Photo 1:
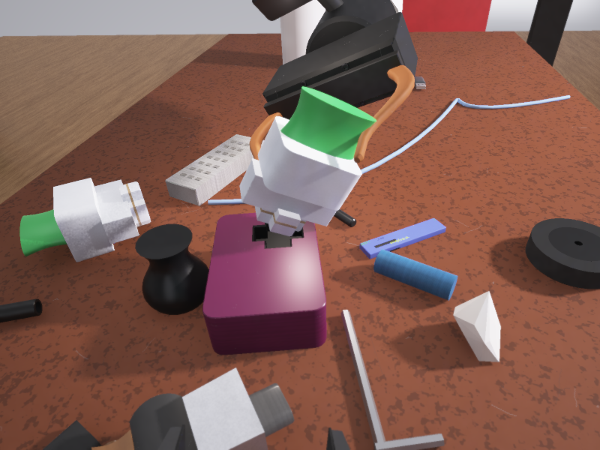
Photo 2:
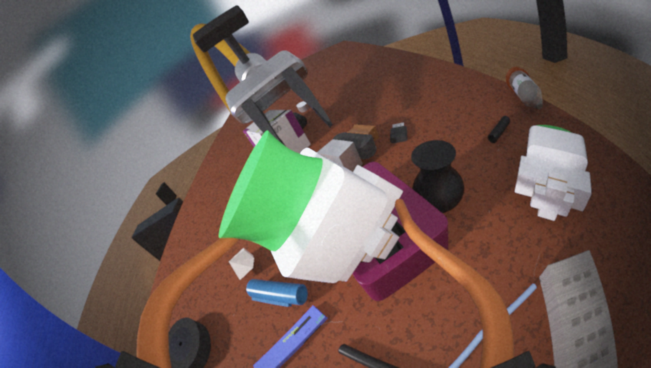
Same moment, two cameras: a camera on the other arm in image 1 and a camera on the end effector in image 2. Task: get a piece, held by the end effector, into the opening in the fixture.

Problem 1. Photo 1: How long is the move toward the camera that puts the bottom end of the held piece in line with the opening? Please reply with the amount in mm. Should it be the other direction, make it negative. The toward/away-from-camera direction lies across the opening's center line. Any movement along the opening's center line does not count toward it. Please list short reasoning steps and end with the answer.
Photo 1: leading end at [276, 219], opening at [277, 231]
Photo 2: leading end at [376, 234], opening at [377, 238]
Let g be the gap along the axis, d the offset away from photo 1's camera, and s the offset to the right in photo 1
s ≈ 0.2 mm
In photo 1 it looks 7.7 mm out along the axis: 0.79 g + 0.61 d = 7.7
In photo 2 it looks 2.1 mm out along the axis: 0.59 g - 0.78 d - 0.19 s = 2.1
Solving: g = 7.5 mm, d = 2.9 mm
Final answer: 2.9

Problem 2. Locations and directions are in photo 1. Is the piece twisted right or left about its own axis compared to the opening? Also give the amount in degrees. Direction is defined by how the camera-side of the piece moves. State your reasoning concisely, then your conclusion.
Across its leading end, its midline runs from [256, 213] to [296, 224]
Matched to the opening, that would run from [255, 211] to [297, 226]
So it's rolled about 8° right
Final answer: 8° right

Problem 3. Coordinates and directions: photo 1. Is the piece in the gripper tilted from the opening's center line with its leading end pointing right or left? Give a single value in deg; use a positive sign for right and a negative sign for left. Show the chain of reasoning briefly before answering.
Leading end at [276, 219]
50 mm back along its center line: [312, 154]
If it were straight, that would be at [269, 147]
The difference has a component of 42.5 px right
At about 1.75 px/mm, that's 42.5 / 1.75 = 24.3 mm
Its tail end leans asin(24.3 / 50) = 29° that way, so its leading end points left
Final answer: -29

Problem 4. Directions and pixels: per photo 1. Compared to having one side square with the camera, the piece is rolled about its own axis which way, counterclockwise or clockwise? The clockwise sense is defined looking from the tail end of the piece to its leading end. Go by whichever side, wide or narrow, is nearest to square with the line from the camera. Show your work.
Across its leading end, its midline runs from [256, 213] to [296, 224]
Square to the camera, that would run from [257, 208] to [296, 230]
So it's rolled about 25° counterclockwise
Final answer: Counterclockwise

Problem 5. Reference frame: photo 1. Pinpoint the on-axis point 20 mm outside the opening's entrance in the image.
[275, 205]

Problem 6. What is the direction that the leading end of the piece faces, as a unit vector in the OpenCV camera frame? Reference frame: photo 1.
[-0.44, 0.74, 0.50]

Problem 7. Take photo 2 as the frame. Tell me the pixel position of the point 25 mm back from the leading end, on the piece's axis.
[346, 224]

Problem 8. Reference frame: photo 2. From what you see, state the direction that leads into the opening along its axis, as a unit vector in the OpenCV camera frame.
[0.41, 0.70, 0.59]

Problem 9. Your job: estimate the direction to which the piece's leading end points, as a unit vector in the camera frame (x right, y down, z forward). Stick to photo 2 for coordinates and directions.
[0.76, 0.34, 0.55]

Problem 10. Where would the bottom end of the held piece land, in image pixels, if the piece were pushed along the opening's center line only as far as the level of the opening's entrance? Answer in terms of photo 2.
[380, 241]

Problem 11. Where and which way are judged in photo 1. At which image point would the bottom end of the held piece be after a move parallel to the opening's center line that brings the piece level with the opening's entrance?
[277, 228]

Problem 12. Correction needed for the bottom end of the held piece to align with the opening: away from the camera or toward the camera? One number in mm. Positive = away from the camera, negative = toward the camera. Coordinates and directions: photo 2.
2.9

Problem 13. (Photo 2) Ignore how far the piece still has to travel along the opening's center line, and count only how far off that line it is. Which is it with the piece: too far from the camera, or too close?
Too close to the camera, 2.9 mm.

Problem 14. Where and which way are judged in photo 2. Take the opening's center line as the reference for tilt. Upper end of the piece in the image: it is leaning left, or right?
left

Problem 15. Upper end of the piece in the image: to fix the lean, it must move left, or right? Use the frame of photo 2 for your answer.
right

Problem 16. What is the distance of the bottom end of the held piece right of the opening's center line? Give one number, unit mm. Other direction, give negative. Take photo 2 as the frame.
0.6
